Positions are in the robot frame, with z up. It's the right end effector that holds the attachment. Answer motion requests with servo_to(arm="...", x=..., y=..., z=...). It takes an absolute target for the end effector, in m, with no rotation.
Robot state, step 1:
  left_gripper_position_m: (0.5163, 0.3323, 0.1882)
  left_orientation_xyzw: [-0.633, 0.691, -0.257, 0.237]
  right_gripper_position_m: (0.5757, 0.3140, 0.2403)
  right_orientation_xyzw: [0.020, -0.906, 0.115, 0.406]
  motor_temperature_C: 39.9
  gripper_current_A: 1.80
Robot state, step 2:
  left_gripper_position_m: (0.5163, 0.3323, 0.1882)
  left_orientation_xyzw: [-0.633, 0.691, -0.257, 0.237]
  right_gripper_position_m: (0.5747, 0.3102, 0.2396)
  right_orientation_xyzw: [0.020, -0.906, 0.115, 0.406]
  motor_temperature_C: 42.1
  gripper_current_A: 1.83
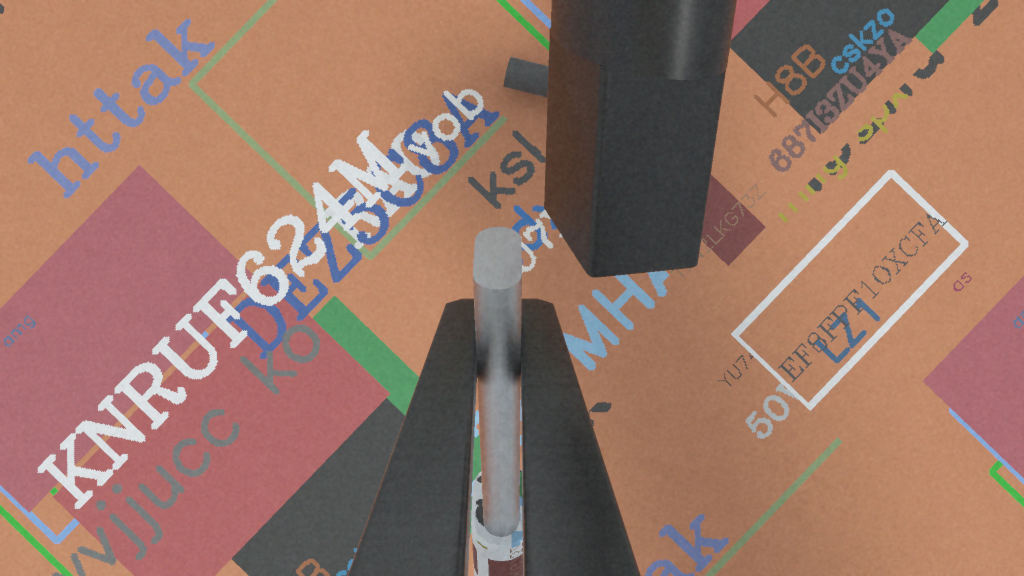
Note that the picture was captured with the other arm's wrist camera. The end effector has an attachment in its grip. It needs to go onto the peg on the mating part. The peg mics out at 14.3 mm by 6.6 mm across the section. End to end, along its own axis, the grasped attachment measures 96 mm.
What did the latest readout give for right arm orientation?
[0.020, -0.906, 0.115, 0.406]
